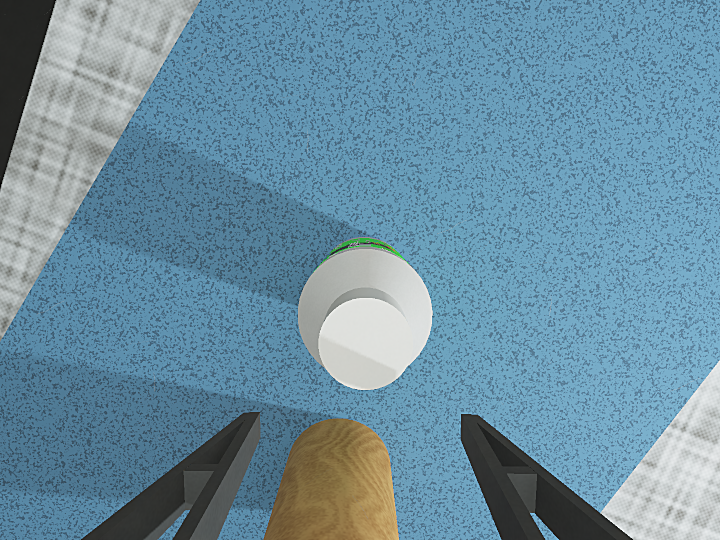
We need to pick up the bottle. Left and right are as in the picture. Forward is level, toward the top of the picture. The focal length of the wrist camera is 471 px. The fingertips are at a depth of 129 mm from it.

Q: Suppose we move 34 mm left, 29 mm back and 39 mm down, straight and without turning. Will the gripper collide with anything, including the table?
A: No.

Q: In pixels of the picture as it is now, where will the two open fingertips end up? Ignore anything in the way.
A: (192, 453) and (343, 455)

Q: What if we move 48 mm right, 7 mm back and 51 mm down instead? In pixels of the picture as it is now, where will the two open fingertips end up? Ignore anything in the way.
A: (413, 383) and (556, 384)

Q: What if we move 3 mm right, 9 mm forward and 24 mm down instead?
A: (286, 366) and (456, 367)

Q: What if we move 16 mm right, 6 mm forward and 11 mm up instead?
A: (316, 421) and (537, 422)

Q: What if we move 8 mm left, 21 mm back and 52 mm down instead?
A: (268, 417) and (410, 418)

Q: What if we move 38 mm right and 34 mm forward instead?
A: (401, 302) and (609, 303)

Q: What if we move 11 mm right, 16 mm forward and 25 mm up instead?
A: (286, 406) and (538, 408)

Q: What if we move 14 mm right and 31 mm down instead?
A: (321, 384) and (483, 385)

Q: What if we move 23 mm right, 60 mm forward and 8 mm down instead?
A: (344, 206) and (542, 207)
